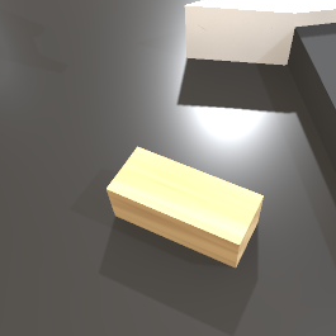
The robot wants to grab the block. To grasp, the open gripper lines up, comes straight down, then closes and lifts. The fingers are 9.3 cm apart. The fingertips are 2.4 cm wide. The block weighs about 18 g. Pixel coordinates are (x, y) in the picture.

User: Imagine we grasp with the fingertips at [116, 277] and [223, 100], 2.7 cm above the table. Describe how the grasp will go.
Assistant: The fingers miss it, and close on air.
